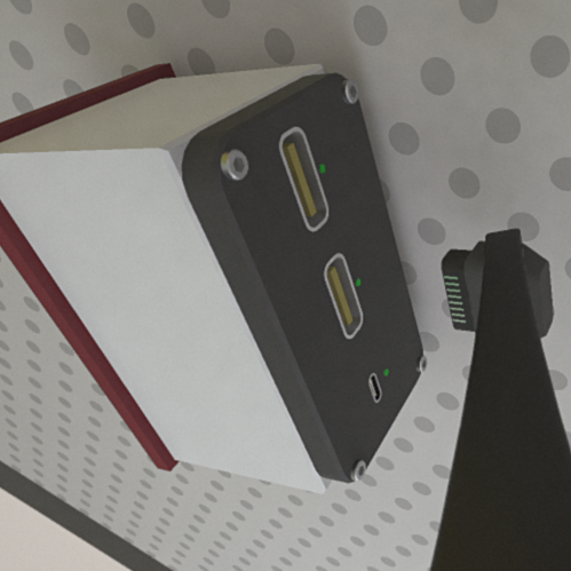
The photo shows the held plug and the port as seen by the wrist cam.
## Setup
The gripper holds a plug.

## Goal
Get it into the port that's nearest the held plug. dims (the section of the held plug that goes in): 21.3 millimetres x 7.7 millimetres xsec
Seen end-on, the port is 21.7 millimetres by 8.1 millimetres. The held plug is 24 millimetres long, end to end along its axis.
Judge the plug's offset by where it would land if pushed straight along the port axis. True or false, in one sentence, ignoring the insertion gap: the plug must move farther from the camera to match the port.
False, it must not move farther from the camera.
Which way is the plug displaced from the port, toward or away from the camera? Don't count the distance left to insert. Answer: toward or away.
away
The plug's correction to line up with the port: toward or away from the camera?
Toward
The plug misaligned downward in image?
No
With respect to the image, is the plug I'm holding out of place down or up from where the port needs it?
up
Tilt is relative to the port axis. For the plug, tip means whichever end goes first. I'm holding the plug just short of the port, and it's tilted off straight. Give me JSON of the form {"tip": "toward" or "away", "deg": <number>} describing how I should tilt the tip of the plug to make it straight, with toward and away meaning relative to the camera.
{"tip": "toward", "deg": 1.8}
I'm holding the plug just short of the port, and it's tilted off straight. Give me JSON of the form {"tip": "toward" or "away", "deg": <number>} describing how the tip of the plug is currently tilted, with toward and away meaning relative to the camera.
{"tip": "away", "deg": 1.8}
